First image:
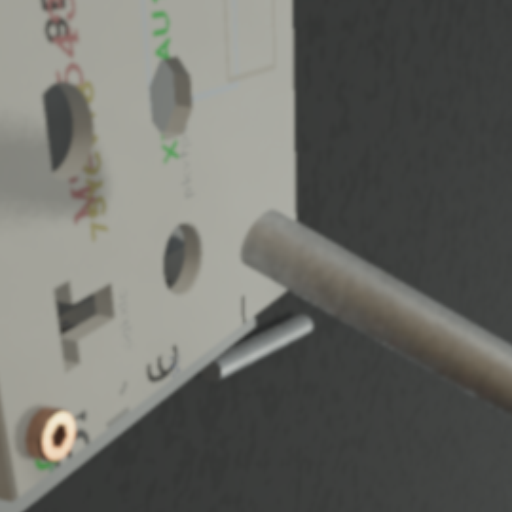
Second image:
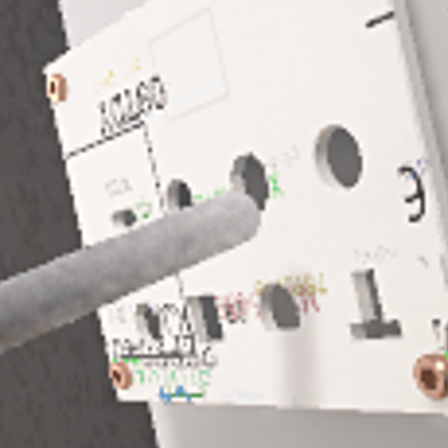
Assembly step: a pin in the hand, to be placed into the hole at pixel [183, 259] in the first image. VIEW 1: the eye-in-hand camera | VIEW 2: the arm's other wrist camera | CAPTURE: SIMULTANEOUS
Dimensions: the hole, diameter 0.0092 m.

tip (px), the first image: (260, 237)
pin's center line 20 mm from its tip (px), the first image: (404, 320)
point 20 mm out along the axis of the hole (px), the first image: (335, 288)
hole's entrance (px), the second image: (336, 159)
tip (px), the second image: (236, 216)
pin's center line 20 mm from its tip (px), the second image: (142, 256)
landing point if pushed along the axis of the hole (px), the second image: (312, 200)
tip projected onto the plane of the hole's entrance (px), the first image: (159, 218)
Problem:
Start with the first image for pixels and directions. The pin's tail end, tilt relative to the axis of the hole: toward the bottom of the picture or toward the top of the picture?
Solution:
down
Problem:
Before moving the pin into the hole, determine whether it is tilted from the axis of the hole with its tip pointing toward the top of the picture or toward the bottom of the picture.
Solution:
up
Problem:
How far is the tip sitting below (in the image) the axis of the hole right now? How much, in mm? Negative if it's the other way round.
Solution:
-4
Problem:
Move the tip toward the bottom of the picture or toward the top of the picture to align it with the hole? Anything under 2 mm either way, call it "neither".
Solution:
down
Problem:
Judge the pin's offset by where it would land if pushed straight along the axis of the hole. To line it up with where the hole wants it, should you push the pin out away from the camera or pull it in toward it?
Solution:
Push out
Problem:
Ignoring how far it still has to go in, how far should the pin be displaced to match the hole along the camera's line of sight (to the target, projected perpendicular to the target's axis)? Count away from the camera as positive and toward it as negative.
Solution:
+7 mm
